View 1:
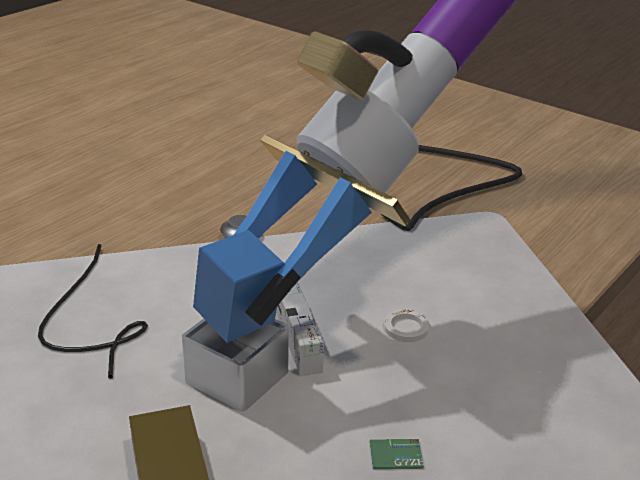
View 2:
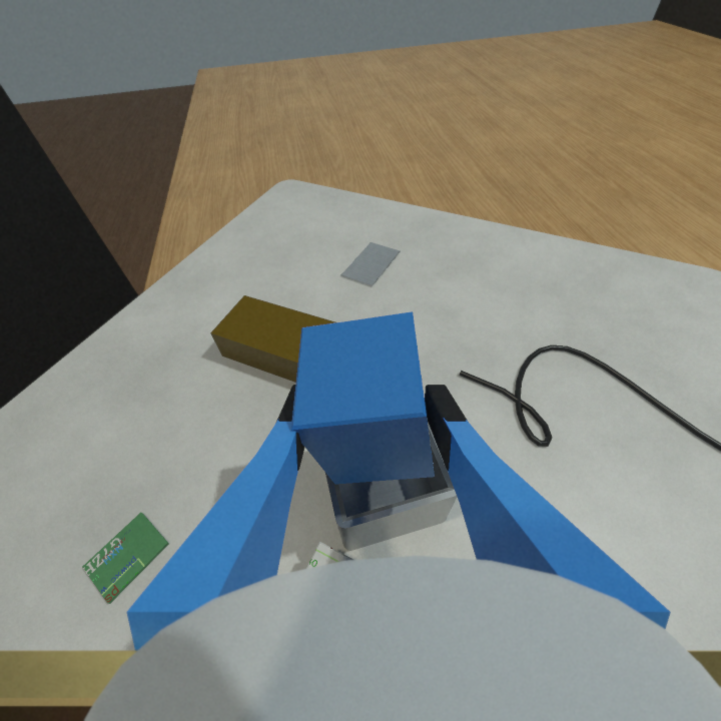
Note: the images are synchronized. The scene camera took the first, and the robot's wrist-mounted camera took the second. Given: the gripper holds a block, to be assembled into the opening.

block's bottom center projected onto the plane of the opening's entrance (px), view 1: [234, 332]
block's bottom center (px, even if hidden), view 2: [381, 434]
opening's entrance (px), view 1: [235, 331]
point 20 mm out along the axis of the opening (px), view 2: [382, 431]
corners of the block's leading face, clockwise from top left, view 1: [194, 308], [239, 289], [272, 322], [227, 342]
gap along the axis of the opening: 14.3 mm
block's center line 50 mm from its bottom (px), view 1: [241, 258]
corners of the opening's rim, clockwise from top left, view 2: [323, 421], [411, 399], [448, 485], [346, 515]
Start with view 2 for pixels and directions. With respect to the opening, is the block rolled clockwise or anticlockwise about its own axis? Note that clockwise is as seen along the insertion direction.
clockwise
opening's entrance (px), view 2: [382, 451]
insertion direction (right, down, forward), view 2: [0.04, 0.63, 0.78]
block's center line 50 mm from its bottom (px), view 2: [357, 370]
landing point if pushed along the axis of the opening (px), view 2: [381, 449]
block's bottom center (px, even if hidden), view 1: [233, 315]
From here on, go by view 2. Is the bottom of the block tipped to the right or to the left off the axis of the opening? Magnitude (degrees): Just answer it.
right, 9 degrees
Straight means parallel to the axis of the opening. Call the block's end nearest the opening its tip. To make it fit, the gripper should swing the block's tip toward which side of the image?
Left
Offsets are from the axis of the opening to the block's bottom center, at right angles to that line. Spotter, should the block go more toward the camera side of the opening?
Yes
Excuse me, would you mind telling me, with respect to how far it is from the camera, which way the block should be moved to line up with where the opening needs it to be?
Nearer the camera
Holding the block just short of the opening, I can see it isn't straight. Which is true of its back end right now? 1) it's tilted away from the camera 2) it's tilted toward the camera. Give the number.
2
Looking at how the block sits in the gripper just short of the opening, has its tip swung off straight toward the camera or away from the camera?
Its tip has swung 3° away from the camera.
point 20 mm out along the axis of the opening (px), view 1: [234, 307]
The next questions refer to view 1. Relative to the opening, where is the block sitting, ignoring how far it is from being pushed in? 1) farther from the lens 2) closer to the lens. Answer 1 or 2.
2
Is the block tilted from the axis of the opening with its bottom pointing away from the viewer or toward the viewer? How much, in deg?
away, 6 degrees
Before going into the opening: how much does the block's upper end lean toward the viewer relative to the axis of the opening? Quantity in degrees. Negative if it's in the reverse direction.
6
